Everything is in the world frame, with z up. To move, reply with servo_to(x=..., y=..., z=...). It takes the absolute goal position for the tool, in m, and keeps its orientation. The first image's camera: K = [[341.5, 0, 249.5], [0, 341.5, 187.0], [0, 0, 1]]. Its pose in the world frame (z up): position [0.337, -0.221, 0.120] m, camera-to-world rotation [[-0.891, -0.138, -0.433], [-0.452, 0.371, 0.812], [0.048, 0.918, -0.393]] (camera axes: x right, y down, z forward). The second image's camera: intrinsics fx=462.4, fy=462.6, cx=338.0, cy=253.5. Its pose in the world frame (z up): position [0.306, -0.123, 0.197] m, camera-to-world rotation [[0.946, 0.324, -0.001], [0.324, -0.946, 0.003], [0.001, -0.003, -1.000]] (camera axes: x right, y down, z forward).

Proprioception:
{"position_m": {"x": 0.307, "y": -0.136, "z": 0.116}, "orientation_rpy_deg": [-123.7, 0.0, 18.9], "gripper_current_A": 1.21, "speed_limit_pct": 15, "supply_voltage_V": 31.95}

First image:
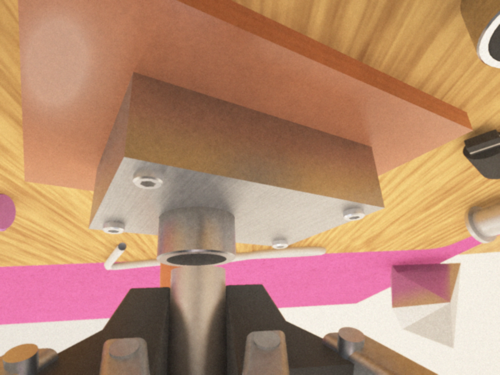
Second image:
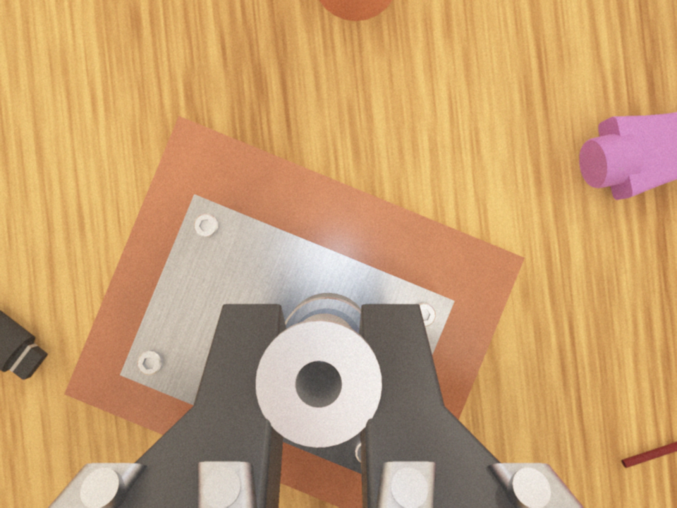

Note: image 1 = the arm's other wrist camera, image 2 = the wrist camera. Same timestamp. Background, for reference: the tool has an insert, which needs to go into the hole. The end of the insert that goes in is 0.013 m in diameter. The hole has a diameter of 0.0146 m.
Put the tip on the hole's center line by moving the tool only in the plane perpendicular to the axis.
servo_to(x=0.307, y=-0.136, z=0.116)
